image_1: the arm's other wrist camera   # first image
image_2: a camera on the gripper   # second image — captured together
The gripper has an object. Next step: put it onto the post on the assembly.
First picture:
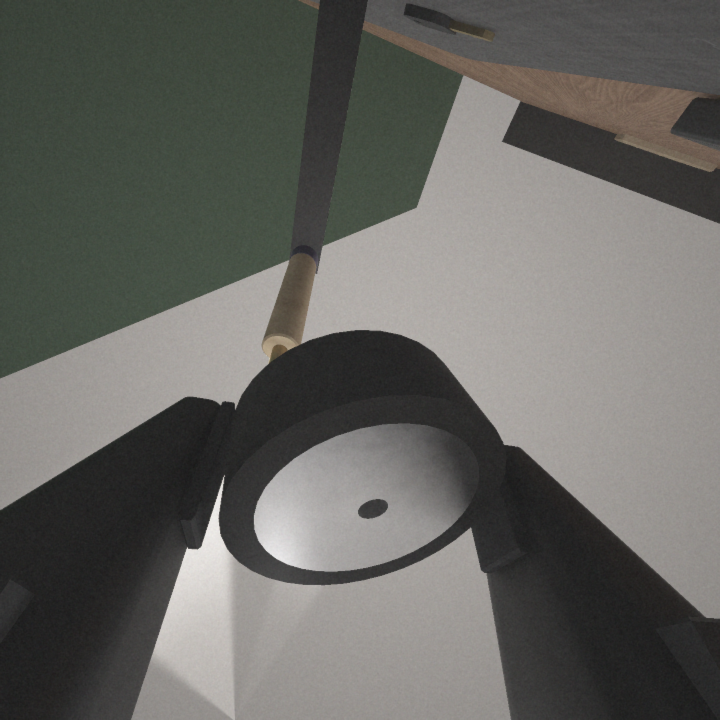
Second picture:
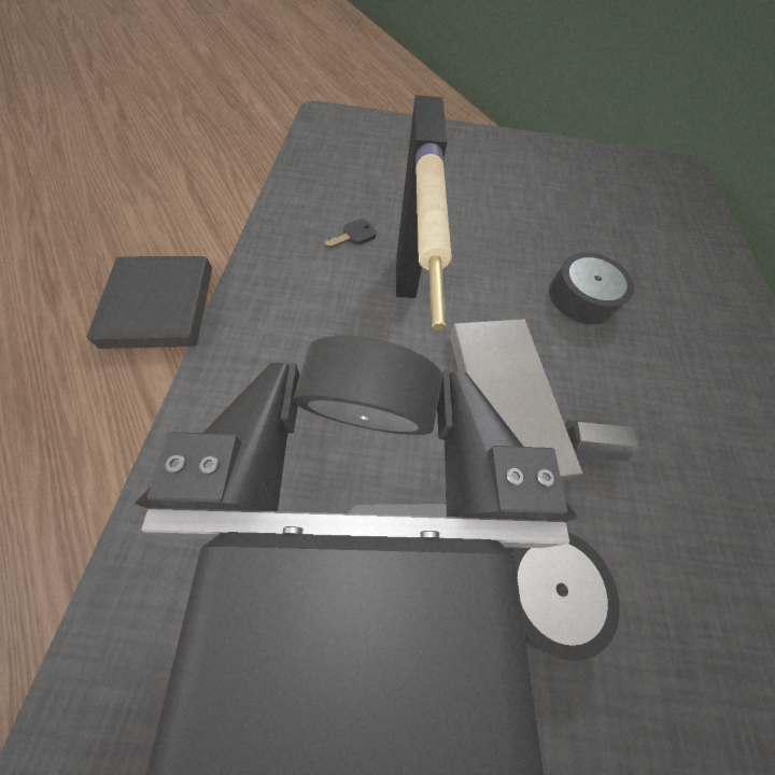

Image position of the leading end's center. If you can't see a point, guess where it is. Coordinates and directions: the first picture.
(350, 427)
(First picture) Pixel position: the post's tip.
(258, 429)
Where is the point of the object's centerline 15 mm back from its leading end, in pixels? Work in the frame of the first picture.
(367, 486)
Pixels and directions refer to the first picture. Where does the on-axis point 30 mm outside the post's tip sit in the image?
(222, 567)
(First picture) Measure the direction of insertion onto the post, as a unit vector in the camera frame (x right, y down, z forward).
[0.00, -0.68, 0.74]
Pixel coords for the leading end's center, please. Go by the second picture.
(375, 364)
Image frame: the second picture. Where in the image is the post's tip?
(438, 326)
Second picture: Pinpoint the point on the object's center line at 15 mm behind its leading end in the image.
(366, 405)
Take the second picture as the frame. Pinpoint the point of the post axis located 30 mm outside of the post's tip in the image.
(443, 410)
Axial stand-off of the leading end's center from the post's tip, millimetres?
6.4 mm
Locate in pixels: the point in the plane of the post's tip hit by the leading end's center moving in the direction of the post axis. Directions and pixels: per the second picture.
(375, 349)
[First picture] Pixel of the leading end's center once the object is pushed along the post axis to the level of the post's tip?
(351, 404)
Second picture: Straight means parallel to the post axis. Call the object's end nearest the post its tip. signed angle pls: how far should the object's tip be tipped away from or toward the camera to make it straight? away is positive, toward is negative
+11°
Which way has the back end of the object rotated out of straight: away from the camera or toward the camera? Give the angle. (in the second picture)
Away from the camera, 11°
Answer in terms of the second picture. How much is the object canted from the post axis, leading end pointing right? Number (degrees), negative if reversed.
11
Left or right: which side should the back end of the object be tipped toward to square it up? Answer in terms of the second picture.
Right
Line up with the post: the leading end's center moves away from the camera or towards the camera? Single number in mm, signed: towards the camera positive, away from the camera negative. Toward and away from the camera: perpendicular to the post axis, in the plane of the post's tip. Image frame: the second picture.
12.7
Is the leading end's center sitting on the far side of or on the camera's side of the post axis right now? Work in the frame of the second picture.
far side
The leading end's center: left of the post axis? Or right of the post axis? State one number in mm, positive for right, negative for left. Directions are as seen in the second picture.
-21.6
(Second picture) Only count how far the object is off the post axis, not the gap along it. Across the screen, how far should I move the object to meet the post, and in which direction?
21.6 mm to the right
